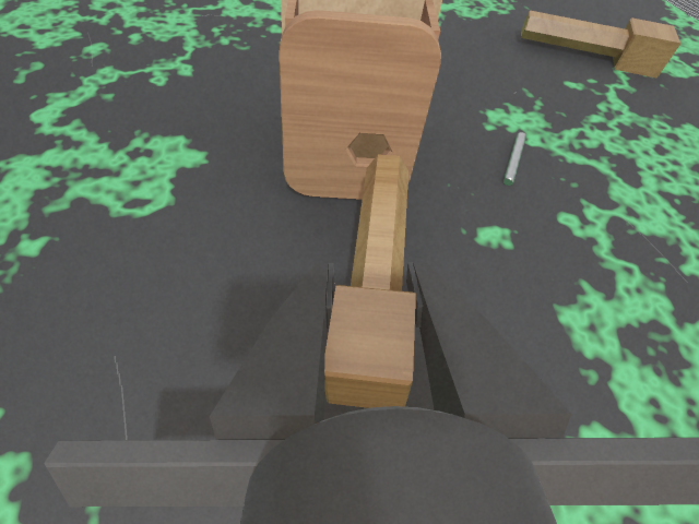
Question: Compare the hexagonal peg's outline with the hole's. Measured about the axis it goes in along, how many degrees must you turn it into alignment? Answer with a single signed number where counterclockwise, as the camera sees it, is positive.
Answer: -5 degrees
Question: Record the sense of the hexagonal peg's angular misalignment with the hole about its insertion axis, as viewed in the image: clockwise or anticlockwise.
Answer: anticlockwise
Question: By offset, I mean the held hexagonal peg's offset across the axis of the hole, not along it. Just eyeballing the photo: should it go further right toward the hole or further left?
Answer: It should go further left.
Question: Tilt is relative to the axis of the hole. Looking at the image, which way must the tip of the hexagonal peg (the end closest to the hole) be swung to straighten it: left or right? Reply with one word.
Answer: left
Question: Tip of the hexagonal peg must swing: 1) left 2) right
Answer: 1
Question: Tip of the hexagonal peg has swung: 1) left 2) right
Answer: 2
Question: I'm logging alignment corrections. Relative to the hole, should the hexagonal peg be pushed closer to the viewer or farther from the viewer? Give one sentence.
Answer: It should be pushed closer to the viewer.
